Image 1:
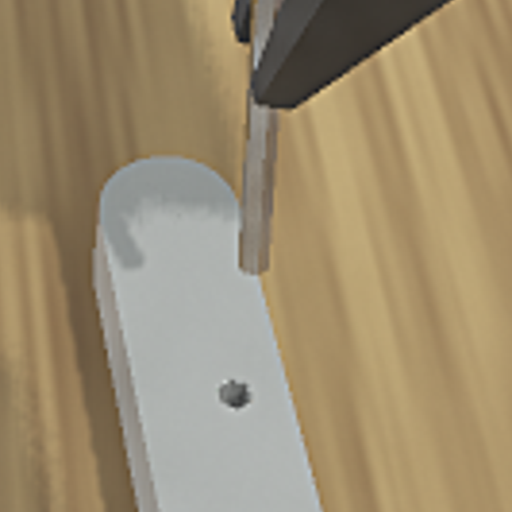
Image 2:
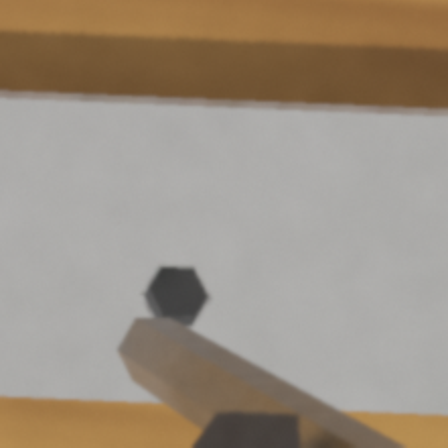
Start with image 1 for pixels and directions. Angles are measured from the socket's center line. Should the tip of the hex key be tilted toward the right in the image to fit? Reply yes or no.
no
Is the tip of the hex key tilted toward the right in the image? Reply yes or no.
yes
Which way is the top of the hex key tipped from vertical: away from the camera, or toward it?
away
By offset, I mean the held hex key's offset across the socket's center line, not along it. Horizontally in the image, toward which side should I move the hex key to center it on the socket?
The right.
